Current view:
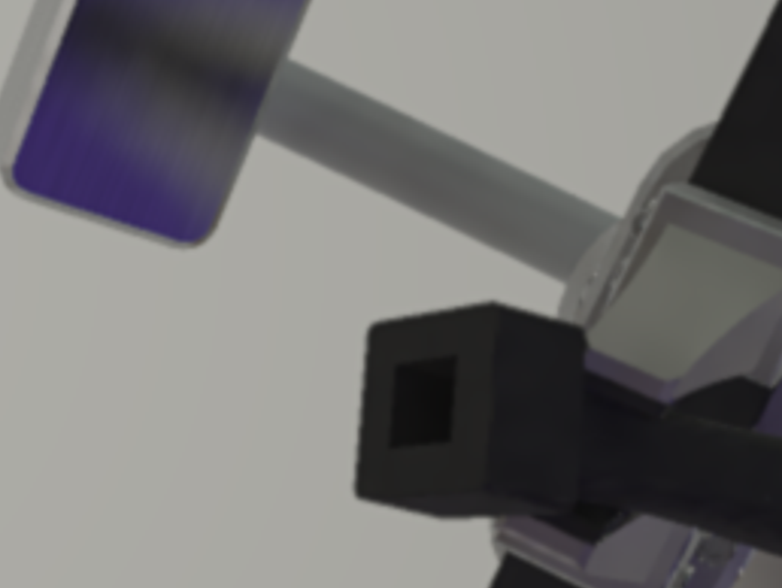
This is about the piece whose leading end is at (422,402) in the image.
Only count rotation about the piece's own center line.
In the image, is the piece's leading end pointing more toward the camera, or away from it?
Toward

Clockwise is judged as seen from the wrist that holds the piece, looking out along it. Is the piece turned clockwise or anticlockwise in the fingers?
Clockwise

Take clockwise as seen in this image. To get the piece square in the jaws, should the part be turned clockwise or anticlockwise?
Clockwise

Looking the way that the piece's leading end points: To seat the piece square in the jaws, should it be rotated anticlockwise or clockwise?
Anticlockwise

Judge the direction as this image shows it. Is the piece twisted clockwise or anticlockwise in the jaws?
Anticlockwise
